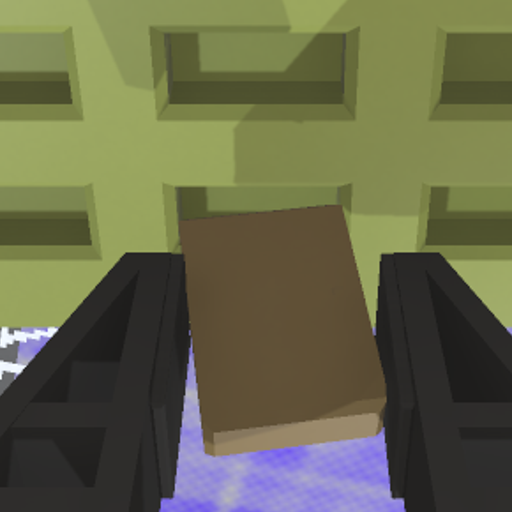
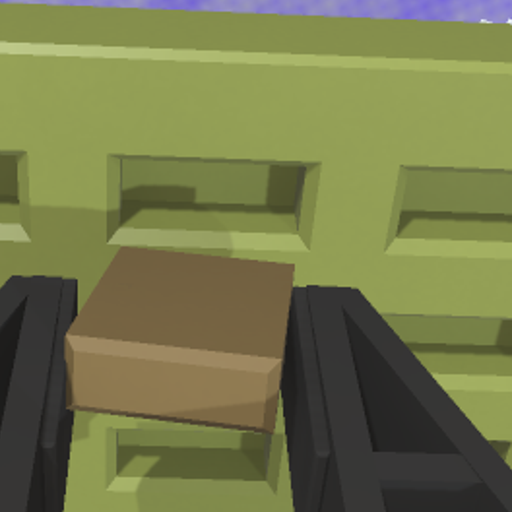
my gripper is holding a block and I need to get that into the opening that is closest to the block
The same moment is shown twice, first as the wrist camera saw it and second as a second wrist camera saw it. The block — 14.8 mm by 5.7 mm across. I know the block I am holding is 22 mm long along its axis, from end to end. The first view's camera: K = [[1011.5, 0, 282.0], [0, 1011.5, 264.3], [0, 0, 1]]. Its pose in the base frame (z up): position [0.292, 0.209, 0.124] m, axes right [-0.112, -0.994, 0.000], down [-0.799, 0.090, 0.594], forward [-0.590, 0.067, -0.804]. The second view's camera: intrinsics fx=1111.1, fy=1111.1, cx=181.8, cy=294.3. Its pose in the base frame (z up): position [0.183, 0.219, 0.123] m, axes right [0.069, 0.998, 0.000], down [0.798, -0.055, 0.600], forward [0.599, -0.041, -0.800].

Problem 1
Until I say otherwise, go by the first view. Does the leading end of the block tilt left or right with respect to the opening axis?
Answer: left

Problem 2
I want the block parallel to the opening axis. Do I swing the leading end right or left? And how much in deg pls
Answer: 9° right

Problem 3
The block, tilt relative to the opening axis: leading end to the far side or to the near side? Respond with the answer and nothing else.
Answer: near side

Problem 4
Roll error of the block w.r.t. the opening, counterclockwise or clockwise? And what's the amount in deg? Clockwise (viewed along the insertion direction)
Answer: 0°

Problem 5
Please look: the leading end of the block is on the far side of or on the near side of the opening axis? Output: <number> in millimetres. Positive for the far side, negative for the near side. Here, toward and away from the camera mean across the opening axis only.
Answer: -4

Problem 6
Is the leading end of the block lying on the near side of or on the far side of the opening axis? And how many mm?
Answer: 4 mm to the near side
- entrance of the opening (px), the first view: (257, 222)
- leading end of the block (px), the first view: (259, 226)
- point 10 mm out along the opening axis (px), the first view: (255, 283)
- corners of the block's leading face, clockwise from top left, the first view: (187, 219), (331, 204), (328, 232), (189, 247)
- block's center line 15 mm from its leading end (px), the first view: (284, 363)
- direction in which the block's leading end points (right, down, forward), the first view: [-0.15, -0.79, 0.60]
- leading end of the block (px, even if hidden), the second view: (206, 283)
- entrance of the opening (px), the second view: (211, 204)
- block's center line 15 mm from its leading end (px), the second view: (182, 351)
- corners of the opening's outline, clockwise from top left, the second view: (119, 165), (307, 172), (298, 241), (118, 234)
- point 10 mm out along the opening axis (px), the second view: (213, 270)
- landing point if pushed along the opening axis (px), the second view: (204, 241)
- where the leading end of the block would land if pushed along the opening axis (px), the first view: (260, 188)
